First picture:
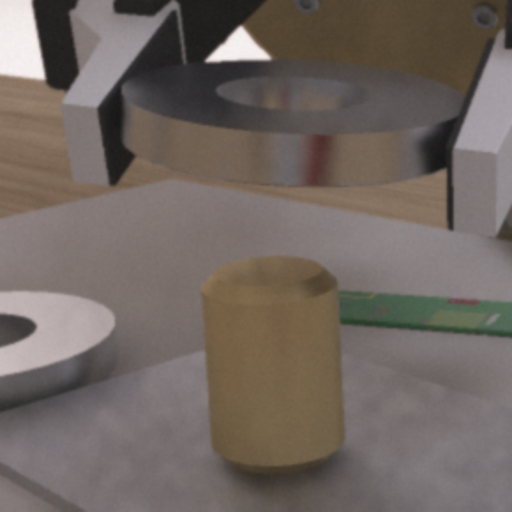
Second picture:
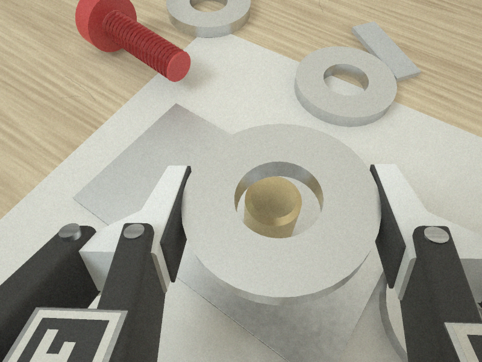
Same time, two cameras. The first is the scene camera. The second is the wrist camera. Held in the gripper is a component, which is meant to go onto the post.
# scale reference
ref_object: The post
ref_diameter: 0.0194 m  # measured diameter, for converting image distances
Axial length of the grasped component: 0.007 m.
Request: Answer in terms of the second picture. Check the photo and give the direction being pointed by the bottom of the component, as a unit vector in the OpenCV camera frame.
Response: [0.09, 0.55, 0.83]

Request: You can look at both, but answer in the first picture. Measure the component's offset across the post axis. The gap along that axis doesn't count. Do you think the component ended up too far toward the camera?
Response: No

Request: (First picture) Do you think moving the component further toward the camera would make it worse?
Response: No

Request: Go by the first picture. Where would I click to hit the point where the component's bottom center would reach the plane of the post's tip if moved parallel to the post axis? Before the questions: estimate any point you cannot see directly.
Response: (297, 246)

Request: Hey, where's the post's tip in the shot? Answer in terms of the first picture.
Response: (268, 270)

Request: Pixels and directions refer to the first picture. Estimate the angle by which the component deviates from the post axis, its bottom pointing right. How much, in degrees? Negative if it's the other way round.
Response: -5

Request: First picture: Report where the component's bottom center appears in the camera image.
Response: (292, 140)

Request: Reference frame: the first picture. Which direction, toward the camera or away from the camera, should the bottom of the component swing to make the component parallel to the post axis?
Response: Toward

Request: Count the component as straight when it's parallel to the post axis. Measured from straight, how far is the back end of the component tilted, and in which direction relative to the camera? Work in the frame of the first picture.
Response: 4°, toward the camera

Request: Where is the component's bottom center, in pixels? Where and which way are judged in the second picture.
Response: (278, 210)

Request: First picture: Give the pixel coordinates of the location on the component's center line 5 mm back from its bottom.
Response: (293, 107)

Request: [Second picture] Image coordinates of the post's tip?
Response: (273, 197)

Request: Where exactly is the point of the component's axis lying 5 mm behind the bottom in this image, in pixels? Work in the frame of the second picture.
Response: (278, 201)

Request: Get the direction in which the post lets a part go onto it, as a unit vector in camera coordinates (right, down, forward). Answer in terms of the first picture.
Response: [0.06, 0.99, 0.15]

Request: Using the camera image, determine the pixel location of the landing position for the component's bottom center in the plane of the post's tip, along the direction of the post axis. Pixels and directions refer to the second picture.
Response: (272, 233)

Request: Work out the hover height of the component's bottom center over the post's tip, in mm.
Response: 16.3 mm

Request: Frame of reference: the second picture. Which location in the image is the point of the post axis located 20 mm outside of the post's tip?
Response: (280, 163)

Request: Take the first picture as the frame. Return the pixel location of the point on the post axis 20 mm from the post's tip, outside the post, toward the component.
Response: (260, 132)

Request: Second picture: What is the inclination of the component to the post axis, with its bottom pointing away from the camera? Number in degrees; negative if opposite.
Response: -1
